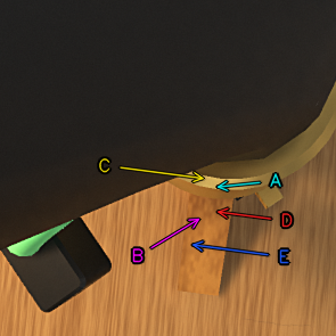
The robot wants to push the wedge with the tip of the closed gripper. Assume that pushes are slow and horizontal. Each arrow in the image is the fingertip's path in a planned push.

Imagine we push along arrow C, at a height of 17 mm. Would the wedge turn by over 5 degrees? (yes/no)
yes
